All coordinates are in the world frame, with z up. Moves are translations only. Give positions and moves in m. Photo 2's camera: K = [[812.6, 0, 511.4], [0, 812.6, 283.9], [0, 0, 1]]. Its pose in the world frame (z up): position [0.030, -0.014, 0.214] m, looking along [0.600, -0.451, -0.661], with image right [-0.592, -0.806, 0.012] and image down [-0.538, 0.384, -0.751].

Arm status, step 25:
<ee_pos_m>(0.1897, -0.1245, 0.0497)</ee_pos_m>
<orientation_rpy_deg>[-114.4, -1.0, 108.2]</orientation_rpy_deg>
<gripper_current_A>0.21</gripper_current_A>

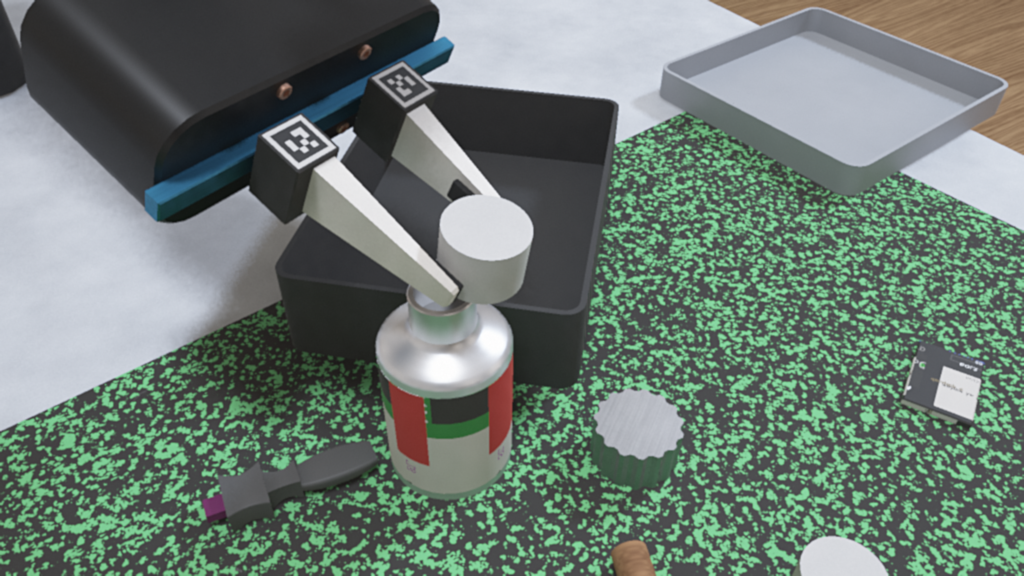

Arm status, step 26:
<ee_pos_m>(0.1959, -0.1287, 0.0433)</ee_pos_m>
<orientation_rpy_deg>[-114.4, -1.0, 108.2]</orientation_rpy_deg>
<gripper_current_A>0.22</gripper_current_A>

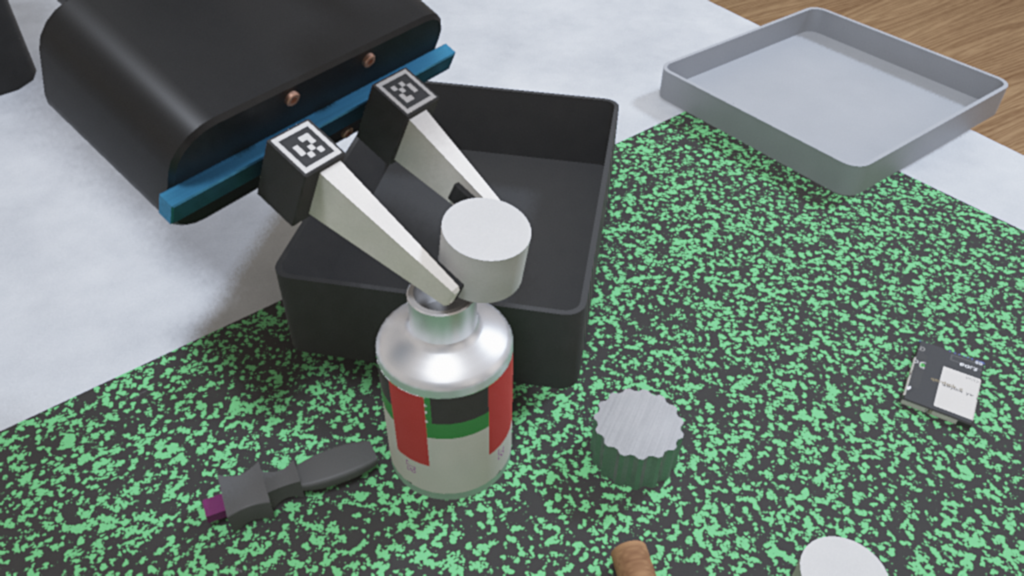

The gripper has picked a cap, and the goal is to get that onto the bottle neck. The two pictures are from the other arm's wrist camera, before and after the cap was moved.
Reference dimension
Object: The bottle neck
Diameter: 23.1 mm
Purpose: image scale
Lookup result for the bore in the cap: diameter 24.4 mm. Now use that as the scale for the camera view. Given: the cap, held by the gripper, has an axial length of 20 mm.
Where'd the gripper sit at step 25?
(0.1897, -0.1245, 0.0497)
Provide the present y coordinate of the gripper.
-0.1287
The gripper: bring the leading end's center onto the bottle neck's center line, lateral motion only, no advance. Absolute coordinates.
(0.1996, -0.1159, 0.0433)
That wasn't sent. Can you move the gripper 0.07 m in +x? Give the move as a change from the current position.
(0.0700, 0.0000, 0.0000)
